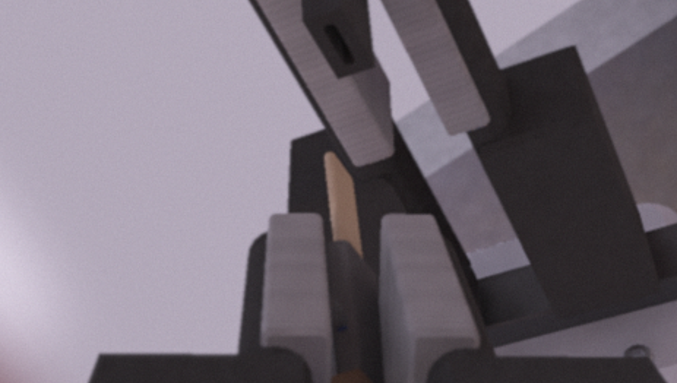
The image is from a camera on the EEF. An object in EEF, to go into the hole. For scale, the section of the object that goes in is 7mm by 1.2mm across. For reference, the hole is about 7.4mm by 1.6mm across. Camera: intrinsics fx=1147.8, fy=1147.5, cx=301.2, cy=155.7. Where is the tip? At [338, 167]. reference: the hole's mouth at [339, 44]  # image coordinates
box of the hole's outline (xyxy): [321, 22, 357, 66]
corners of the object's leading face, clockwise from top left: [323, 153], [331, 150], [353, 180], [344, 183]
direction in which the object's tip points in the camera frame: [-0.07, -0.77, 0.63]
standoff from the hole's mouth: 7 mm
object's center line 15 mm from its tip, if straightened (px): [345, 265]
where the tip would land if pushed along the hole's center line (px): [335, 127]
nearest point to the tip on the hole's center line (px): [342, 85]

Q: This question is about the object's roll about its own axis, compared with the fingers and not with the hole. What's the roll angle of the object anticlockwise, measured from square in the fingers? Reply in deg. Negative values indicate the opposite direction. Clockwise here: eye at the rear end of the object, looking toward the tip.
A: 26

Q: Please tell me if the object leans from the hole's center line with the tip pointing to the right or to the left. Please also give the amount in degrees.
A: 2° left

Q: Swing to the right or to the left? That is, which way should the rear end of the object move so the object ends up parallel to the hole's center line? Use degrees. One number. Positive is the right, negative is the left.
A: -2

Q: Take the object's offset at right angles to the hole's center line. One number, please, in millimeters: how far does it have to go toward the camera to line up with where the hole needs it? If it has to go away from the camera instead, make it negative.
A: +15 mm

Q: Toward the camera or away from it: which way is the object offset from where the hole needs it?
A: Away
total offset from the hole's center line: 15 mm
